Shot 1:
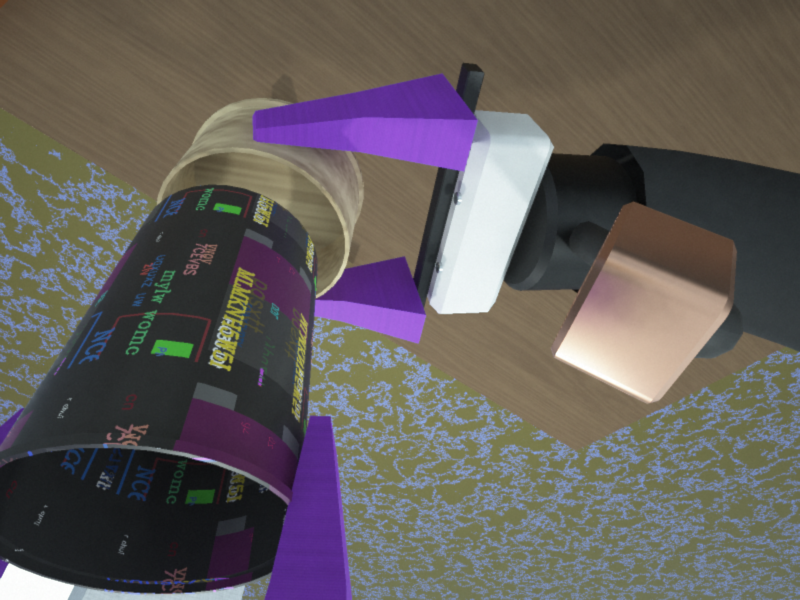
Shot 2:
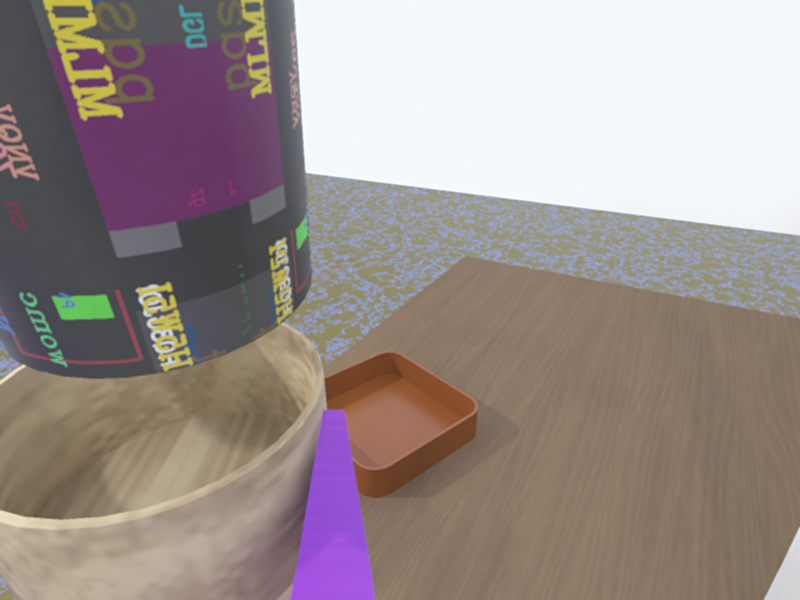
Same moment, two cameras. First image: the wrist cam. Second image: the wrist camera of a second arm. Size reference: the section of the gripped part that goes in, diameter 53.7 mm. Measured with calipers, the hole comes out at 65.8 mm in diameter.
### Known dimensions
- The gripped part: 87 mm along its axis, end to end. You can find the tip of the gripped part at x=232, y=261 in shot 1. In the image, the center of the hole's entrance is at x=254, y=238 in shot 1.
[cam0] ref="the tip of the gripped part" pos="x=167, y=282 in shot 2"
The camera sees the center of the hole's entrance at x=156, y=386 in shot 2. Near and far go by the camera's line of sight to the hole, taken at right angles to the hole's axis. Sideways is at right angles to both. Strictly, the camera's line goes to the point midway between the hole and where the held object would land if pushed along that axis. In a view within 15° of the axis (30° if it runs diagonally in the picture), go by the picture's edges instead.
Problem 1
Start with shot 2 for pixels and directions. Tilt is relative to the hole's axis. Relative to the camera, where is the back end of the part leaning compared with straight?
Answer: Toward the camera
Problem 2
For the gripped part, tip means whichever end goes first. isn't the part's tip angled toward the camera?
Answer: no
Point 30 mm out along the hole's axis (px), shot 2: x=118, y=251
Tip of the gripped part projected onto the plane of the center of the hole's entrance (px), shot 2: x=191, y=384
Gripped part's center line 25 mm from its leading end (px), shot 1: x=215, y=314
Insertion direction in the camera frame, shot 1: [0.03, -0.66, 0.75]
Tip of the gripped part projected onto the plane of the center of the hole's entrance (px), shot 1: x=251, y=221
